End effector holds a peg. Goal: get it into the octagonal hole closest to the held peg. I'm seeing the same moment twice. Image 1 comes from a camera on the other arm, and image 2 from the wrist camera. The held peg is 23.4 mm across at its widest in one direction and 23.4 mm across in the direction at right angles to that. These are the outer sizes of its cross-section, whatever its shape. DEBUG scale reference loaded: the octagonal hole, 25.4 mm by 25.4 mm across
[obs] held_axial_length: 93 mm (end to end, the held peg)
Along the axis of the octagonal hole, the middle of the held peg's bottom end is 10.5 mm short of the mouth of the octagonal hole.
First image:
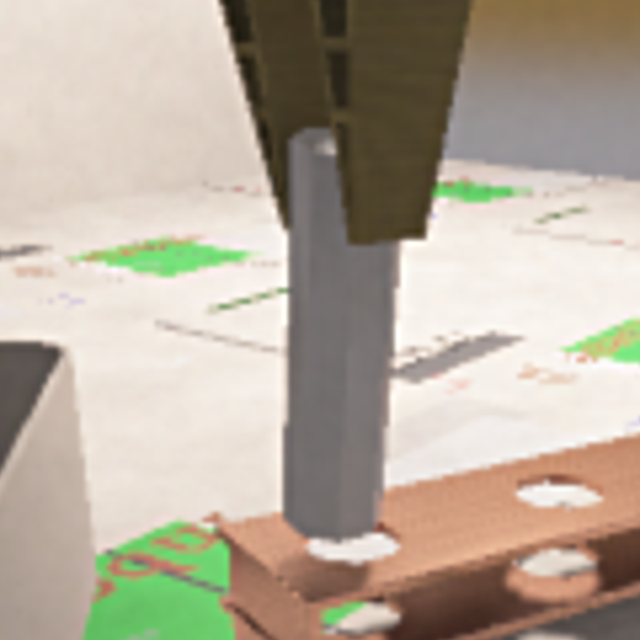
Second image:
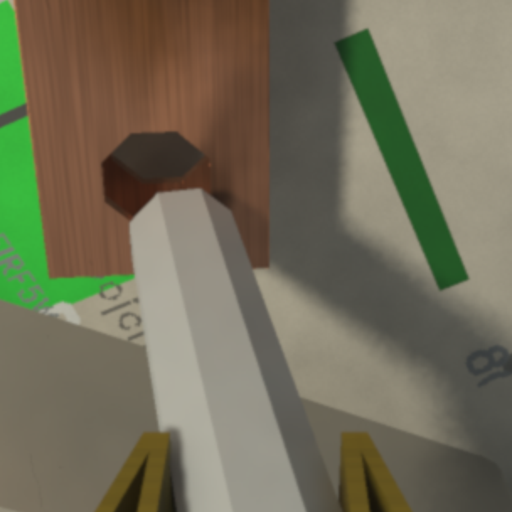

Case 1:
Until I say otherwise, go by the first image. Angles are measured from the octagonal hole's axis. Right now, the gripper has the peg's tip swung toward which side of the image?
Left
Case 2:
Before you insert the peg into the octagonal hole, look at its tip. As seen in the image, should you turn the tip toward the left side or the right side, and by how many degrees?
The right side, 4 degrees
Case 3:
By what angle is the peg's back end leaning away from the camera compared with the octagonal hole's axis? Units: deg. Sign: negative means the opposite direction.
-7
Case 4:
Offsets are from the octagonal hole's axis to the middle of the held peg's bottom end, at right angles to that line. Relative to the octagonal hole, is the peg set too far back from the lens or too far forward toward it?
Too far forward toward the lens, 9 mm.
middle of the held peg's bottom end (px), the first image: (331, 517)
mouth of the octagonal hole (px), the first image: (352, 540)
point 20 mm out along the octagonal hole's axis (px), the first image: (350, 469)
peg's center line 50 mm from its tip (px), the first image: (341, 331)
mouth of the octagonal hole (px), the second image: (156, 180)
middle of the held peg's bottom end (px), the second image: (181, 234)
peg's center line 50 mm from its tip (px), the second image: (219, 378)
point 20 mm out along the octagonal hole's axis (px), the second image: (153, 224)
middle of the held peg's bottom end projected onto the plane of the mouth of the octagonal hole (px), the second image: (182, 211)
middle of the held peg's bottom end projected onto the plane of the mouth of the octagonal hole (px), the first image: (332, 555)
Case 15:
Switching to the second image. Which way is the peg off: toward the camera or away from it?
Away from the camera, 8 mm.
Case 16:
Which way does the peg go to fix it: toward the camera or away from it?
Toward the camera, 8 mm.
